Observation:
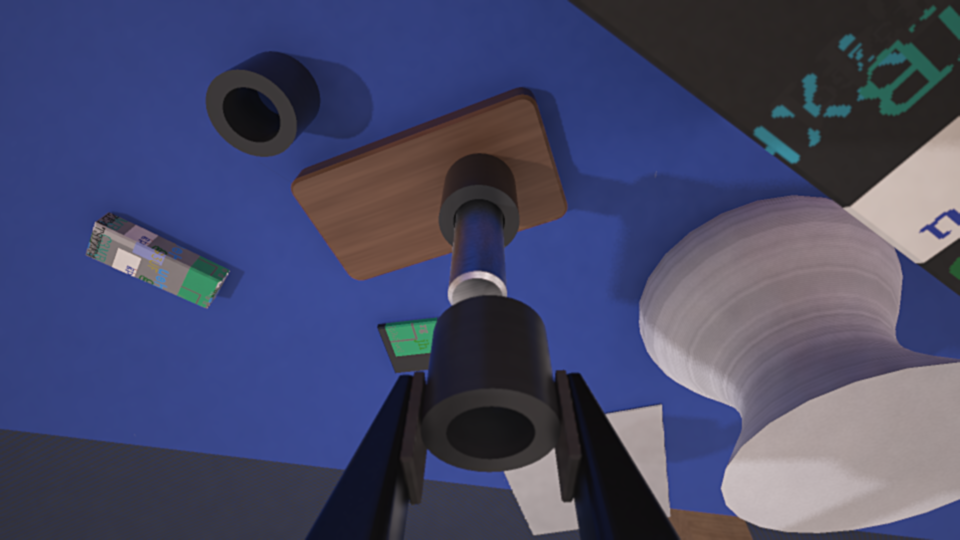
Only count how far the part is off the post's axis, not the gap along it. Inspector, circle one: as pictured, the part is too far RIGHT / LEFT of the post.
Right

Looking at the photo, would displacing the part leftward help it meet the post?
Yes

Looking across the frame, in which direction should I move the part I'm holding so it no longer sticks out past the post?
To the left.
